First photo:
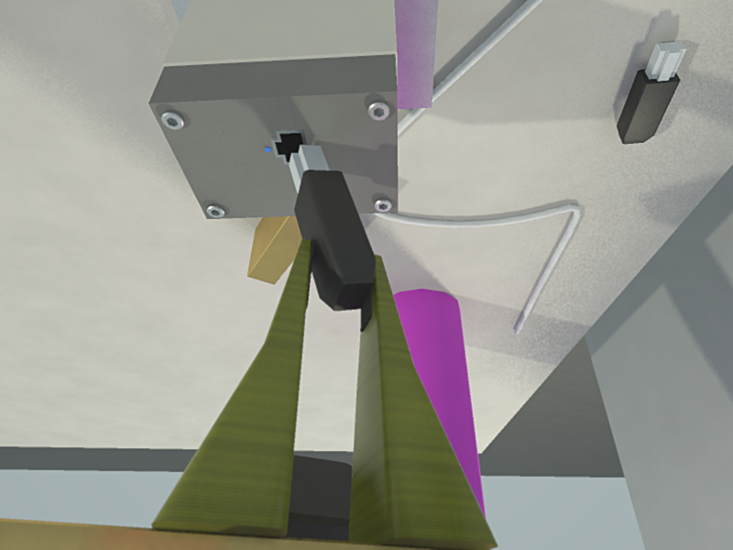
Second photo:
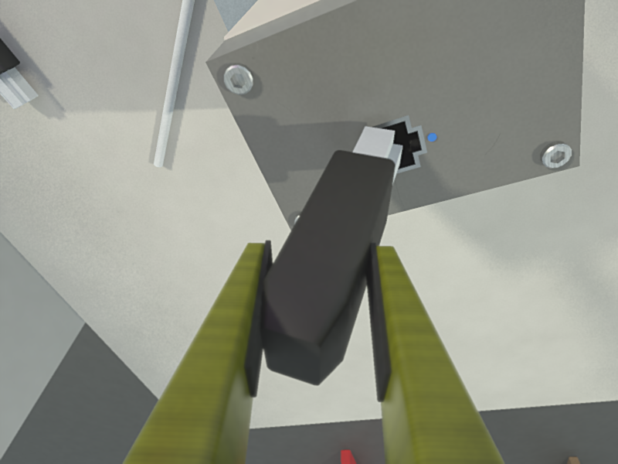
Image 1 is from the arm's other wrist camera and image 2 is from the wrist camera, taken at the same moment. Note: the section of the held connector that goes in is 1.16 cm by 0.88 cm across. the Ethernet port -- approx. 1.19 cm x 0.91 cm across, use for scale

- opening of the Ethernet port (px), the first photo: (293, 147)
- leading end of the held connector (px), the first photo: (306, 159)
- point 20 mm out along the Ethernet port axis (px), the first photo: (287, 192)
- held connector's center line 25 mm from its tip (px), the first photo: (325, 214)
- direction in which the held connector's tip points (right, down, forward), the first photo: [-0.29, -0.78, 0.55]
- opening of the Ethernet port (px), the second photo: (396, 147)
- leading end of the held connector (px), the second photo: (377, 150)
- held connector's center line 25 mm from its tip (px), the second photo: (348, 219)
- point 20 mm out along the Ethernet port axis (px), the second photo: (407, 193)
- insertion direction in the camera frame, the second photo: [0.06, -0.62, 0.78]
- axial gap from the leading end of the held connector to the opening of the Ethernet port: 3.1 mm
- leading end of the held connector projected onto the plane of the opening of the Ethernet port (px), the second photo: (376, 144)
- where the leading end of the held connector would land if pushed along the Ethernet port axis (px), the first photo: (307, 152)

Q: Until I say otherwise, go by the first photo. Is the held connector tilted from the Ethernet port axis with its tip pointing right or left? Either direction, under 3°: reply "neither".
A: left

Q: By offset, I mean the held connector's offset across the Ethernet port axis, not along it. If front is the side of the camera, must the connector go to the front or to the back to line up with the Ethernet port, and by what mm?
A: To the front, 1.1 mm.

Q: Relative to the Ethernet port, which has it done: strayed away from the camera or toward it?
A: away

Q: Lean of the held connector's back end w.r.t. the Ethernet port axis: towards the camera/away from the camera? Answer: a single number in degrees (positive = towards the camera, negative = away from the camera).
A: 4

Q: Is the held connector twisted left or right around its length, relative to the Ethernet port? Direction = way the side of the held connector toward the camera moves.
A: right

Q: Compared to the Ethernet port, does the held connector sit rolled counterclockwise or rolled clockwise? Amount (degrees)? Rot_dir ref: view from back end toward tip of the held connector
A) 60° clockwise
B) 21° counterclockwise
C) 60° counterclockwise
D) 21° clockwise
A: D

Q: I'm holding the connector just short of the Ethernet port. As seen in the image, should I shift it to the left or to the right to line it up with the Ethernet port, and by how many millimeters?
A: To the left, 4.6 mm
